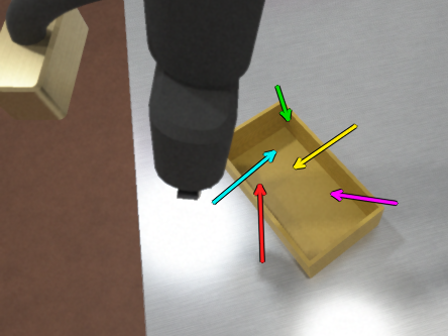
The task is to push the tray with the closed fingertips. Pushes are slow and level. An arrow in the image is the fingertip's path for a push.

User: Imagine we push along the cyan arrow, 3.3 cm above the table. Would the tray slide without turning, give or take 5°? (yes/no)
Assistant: no
